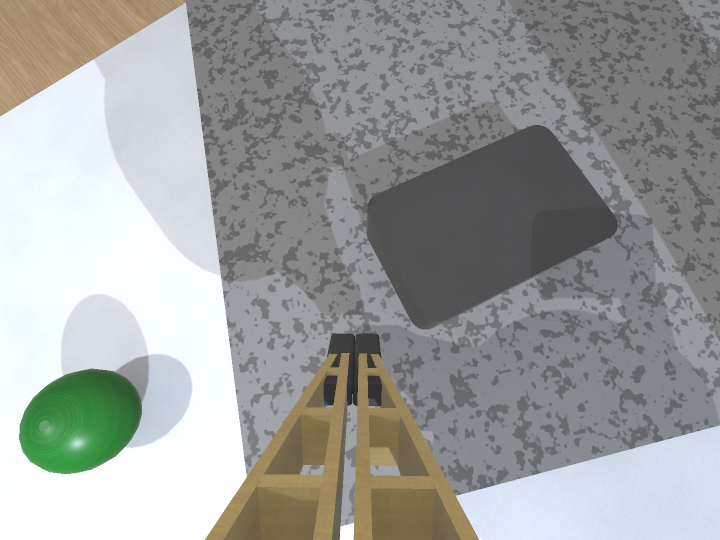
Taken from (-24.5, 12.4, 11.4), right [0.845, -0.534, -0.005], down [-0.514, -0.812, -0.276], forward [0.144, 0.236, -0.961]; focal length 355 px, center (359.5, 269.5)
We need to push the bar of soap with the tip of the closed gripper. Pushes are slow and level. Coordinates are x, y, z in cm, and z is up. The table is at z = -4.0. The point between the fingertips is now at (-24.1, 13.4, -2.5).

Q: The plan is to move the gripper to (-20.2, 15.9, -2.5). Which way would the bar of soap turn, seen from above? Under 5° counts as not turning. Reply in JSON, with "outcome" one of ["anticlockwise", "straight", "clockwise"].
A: {"outcome": "clockwise"}
